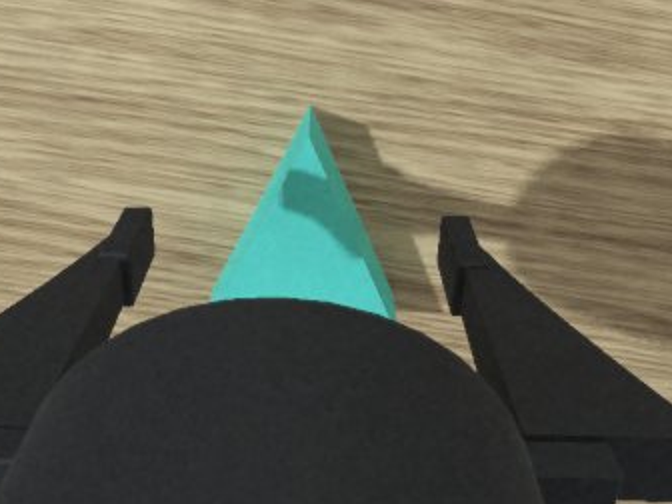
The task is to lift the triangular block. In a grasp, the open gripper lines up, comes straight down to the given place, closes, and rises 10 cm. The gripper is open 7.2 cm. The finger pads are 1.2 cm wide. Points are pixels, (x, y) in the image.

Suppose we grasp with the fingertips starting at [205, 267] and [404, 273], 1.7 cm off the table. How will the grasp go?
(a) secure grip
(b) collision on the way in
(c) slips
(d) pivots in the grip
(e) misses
a
